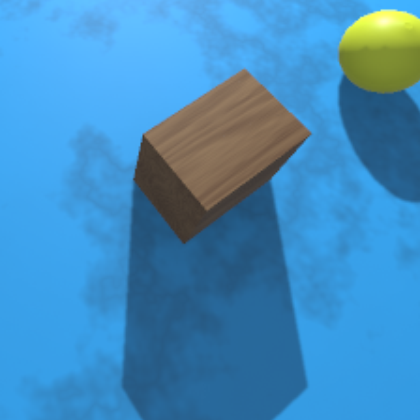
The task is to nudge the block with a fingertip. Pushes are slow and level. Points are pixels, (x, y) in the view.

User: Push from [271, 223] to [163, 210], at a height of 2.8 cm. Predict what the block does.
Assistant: It slides, and turns clockwise by about 30° (seen from above).

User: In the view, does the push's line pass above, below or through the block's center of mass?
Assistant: Below it

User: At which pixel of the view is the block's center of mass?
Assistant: [213, 158]

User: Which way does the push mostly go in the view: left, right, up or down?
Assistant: left
